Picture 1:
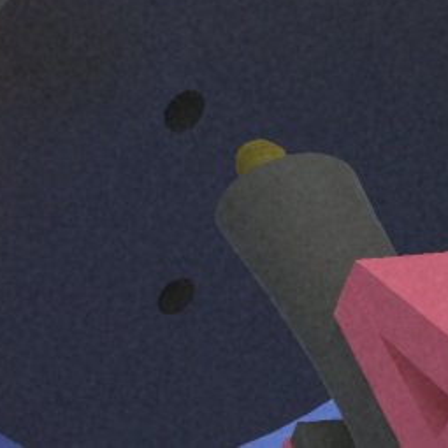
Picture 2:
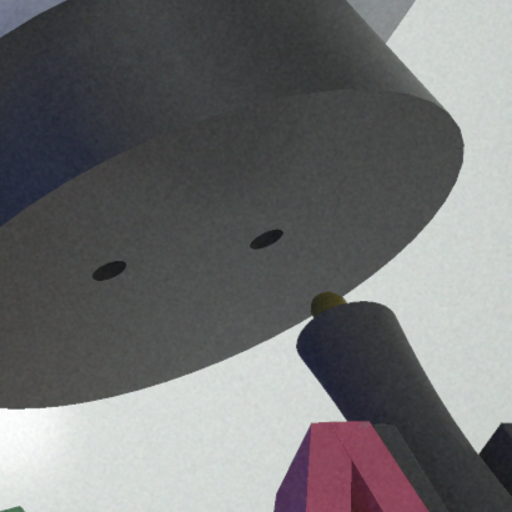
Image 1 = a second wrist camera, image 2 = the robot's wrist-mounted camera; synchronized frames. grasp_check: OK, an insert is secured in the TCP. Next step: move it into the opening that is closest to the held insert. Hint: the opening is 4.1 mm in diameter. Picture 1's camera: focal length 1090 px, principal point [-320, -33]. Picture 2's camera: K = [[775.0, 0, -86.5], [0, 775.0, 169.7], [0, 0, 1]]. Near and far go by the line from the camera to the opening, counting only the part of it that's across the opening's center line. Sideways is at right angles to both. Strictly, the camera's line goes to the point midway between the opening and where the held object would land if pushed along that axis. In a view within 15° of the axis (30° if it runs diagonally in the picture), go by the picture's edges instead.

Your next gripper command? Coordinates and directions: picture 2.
Swing the insert's back end 21 deg away from the viewer, pivoting on its tip. Move the insert 1.7 mm to the left. Then slide it straight in.
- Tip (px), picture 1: [254, 152]
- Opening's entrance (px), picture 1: [184, 111]
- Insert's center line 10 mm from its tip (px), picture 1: [317, 253]
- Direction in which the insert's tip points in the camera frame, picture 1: [-0.02, -0.58, 0.81]
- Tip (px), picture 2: [324, 300]
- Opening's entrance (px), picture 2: [266, 239]
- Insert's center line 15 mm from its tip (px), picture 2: [395, 414]
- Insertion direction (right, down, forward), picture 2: [-0.24, -0.76, 0.60]
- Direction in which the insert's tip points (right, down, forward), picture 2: [-0.02, -0.58, 0.81]
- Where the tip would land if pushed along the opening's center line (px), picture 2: [280, 233]
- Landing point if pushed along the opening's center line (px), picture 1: [175, 100]

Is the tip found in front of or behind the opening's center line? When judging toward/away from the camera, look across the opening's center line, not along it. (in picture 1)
In front

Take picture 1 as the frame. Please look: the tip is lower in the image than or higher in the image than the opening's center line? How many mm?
0.4 mm higher
